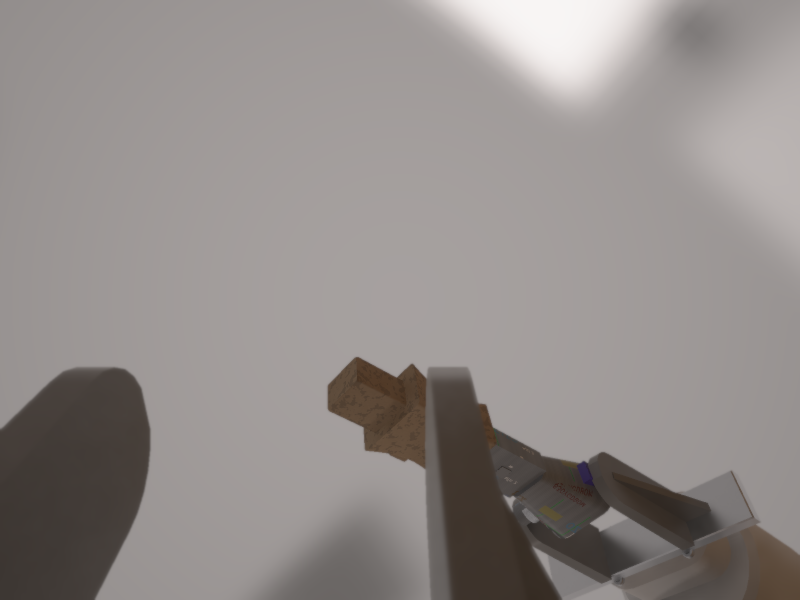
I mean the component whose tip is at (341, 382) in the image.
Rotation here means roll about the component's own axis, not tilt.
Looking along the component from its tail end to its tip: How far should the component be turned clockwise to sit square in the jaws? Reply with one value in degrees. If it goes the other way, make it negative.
-7
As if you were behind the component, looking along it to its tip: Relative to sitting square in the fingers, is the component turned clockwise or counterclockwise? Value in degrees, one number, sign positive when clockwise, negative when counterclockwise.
7
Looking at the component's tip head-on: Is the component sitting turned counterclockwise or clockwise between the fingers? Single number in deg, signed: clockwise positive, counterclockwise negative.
-7
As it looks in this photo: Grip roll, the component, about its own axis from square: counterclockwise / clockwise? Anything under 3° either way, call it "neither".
Counterclockwise
